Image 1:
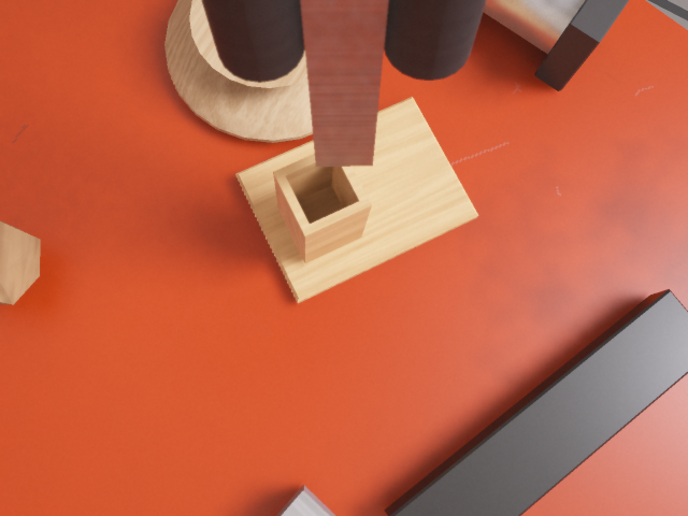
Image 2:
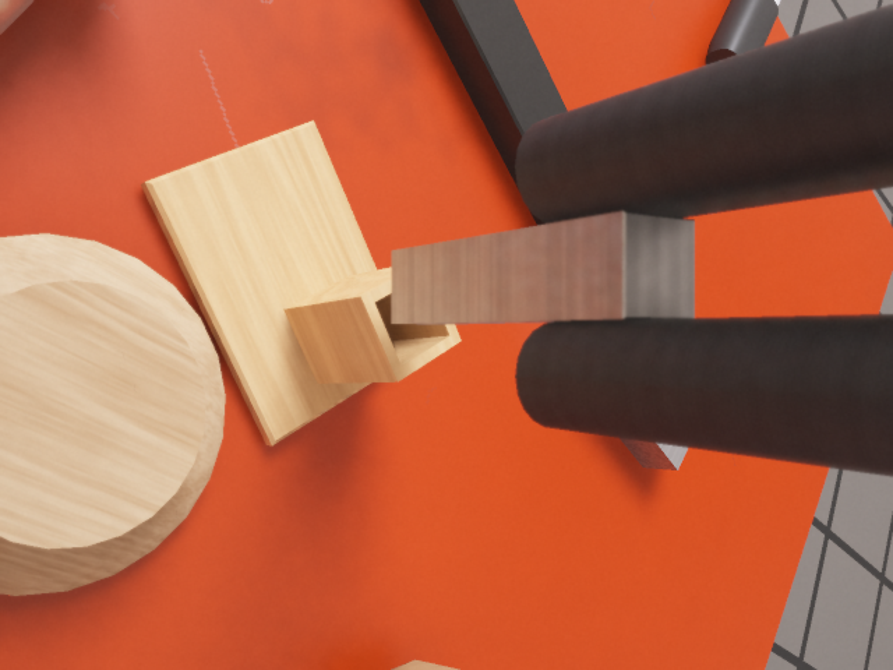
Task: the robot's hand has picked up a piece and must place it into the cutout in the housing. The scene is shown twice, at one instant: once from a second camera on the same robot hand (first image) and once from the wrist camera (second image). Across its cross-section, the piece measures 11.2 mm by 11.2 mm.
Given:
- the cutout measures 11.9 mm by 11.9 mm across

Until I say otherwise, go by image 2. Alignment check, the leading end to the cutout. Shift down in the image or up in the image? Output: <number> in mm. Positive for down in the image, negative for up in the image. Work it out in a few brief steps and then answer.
Leading end at [421, 288], cutout at [413, 319]
Gap along the axis ≈ 10.7 mm
Pushed straight in, it lands at [382, 294]
Its miss has a component of 28.8 px up in the image
Scale that way ≈ 5.93 px/mm
Offset = 28.8 / 5.93 = 4.9 mm
Final answer: 4.9
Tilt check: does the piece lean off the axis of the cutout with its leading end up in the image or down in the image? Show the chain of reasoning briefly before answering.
Leading end at [421, 288]
30 mm back along its center line: [547, 277]
If it were straight, that would be at [562, 265]
The difference has a component of 10.1 px down in the image
At about 7.85 px/mm, that's 10.1 / 7.85 = 1.3 mm
Its rear end leans asin(1.3 / 30) = 2° that way, so its leading end points up in the image
Final answer: Up
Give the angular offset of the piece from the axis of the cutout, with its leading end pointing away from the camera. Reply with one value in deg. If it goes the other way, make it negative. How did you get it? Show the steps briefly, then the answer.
If it were straight, the piece would be seen about 38° from end-on
It's seen about 32° from end-on
Its rear end leans 38 - 32 = 6° toward the camera, so its leading end points away from the camera
Final answer: 6
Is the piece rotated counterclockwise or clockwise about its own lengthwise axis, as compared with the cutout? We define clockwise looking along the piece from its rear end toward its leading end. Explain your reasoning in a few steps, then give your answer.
Across its leading end, its midline runs from [421, 252] to [421, 324]
Matched to the cutout, that would run from [408, 255] to [434, 320]
So it's rolled about 26° clockwise
Final answer: Clockwise
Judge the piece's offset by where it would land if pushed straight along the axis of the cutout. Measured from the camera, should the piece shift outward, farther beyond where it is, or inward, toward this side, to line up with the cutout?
Outward
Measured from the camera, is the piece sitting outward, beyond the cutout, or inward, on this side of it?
Inward
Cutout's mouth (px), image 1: [322, 188]
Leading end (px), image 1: [343, 141]
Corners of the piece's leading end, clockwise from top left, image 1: [315, 117], [371, 116], [372, 166], [315, 167]
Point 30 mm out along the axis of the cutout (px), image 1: [326, 129]
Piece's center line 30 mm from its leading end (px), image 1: [343, 47]
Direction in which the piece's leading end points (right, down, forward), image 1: [0.00, 0.32, 0.95]
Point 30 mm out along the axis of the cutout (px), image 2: [538, 304]
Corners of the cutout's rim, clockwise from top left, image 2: [374, 302], [424, 274], [449, 335], [401, 366]
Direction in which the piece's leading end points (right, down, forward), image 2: [-0.55, 0.00, 0.83]
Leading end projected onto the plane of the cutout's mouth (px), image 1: [341, 161]
